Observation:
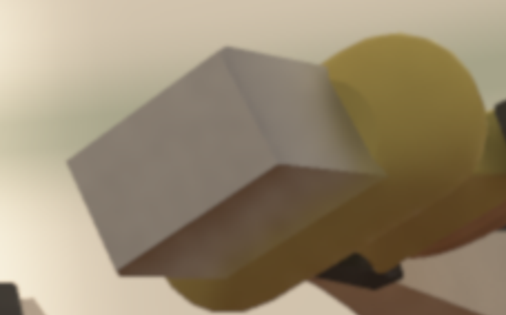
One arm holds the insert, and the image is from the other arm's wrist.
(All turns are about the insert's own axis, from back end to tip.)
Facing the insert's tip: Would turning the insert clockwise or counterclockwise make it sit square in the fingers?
Clockwise
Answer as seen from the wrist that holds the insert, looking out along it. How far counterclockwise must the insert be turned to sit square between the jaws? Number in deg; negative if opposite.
7
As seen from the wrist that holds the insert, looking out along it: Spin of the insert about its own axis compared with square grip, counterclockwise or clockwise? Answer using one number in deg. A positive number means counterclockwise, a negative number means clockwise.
-7
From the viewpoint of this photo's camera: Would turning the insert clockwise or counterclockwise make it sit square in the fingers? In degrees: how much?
7° clockwise
